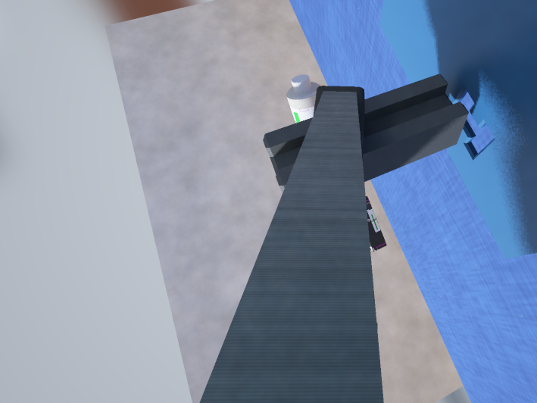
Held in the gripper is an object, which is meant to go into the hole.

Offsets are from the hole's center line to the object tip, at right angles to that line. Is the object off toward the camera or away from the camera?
away from the camera
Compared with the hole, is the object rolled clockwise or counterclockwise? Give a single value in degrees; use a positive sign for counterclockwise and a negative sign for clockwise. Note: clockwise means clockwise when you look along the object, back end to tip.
11
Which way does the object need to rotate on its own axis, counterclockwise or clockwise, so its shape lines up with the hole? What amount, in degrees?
Clockwise, 11°
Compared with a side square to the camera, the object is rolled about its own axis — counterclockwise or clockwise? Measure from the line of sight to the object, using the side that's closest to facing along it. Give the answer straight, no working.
Counterclockwise
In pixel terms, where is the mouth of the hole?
[468, 124]
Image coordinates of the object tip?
[451, 108]
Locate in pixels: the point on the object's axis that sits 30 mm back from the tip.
[320, 158]
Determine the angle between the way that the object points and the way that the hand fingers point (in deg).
64°
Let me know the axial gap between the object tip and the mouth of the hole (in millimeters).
2.0 mm
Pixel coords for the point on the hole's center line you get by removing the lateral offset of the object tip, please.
[461, 127]
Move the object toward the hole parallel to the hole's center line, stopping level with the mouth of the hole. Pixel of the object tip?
[458, 105]
